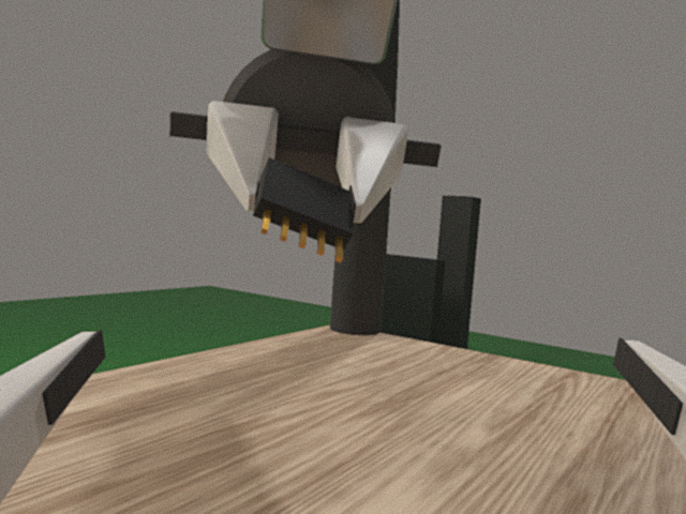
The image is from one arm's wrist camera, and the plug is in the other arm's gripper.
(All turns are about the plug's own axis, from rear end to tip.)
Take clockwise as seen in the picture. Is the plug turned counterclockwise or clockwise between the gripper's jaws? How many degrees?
18° clockwise

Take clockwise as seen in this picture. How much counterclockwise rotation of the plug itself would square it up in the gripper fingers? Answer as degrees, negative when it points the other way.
+18

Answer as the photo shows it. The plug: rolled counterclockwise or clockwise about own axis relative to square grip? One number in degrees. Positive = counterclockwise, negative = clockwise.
-18

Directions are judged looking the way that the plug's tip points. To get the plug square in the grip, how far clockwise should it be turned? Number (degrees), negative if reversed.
+18
